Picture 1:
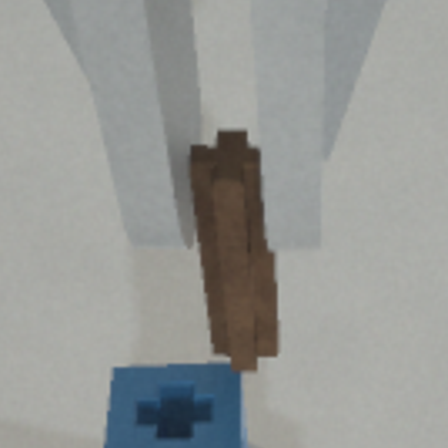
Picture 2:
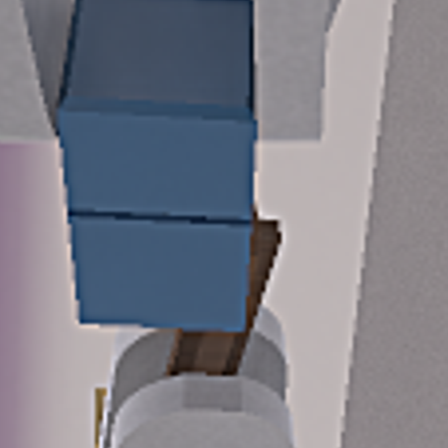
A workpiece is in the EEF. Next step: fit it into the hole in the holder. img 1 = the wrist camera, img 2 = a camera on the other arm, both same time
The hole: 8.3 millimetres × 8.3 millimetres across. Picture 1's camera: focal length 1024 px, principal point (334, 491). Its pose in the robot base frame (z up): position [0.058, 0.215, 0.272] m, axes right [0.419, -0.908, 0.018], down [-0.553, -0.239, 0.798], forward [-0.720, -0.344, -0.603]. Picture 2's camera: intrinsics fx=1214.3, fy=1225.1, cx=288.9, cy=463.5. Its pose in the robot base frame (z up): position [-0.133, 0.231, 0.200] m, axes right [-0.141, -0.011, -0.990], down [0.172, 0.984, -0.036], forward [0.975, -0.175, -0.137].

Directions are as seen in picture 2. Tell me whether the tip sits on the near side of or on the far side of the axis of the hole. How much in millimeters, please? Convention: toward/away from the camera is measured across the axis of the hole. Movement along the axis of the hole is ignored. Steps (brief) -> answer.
Picture 2: tip at (244, 224), hole at (166, 267)
Picture 1: tip at (246, 348), hole at (174, 409)
Let g be the gap along the axis, d the offset away from picture 2's camera, and s the offset to the right in picture 2
s ≈ 7.3 mm
In picture 2 it looks -4.1 mm out along the axis: 0.69 g - 0.72 d + 0.03 s = -4.1
In picture 1 it looks 9.1 mm across the axis (right is positive): 0.99 d + 0.17 s = 9.1
Solving: g = 2.0 mm, d = 7.9 mm
Final answer: far side, 7.9 mm
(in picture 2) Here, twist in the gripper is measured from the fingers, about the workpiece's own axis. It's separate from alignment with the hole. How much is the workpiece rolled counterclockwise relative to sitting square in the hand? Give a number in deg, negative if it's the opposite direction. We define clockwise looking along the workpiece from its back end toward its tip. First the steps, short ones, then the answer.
Across its tip, its midline runs from (208, 220) to (281, 229)
Square in the fingers, that would run from (208, 220) to (281, 229)
So it's rolled about 0°
Final answer: 0
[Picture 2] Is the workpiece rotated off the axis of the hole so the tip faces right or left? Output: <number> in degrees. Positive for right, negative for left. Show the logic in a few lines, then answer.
Tip at (244, 224)
20 mm back along its center line: (206, 352)
If it were straight, that would be at (237, 356)
The difference has a component of 30.4 px left
At about 9.03 px/mm, that's 30.4 / 9.03 = 3.4 mm
Its back end leans asin(3.4 / 20) = 10° that way, so its tip points right
Final answer: +10
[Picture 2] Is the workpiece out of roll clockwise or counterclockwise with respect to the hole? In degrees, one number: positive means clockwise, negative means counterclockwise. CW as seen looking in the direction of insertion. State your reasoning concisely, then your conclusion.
Across its tip, its midline runs from (208, 220) to (281, 229)
Matched to the hole, that would run from (208, 218) to (281, 231)
So it's rolled about 4° clockwise
Final answer: +4
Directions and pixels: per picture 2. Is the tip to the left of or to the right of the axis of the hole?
right
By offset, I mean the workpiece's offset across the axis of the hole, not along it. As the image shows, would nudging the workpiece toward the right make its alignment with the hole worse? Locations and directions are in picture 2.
Yes
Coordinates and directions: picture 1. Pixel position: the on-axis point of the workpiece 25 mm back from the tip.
(231, 176)
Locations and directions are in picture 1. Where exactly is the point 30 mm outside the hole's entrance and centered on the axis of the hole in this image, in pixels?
(135, 165)
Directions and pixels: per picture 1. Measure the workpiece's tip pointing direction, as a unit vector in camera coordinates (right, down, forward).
[-0.02, 0.51, 0.86]
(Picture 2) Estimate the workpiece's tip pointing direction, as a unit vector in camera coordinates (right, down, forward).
[0.24, -0.55, -0.80]
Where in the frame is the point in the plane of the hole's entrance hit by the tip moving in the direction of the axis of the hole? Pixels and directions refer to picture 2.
(245, 208)
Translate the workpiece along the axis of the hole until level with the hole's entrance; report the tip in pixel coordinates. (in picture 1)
(247, 362)
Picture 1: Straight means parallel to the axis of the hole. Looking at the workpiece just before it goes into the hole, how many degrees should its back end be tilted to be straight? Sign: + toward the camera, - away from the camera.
-10°
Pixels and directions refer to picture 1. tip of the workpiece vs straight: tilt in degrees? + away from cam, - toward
+10°
